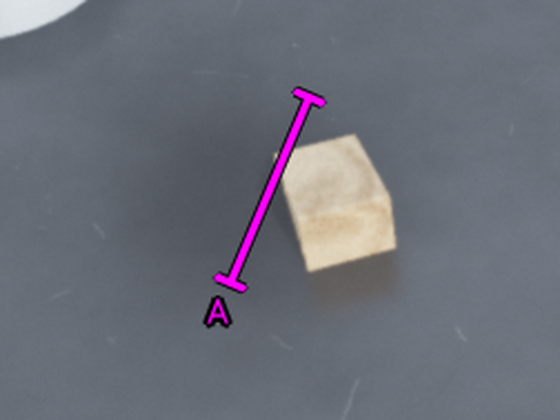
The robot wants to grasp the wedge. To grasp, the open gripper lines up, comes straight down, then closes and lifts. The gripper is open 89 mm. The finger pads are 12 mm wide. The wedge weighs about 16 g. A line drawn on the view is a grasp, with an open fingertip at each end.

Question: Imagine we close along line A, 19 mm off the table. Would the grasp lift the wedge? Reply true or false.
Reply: false
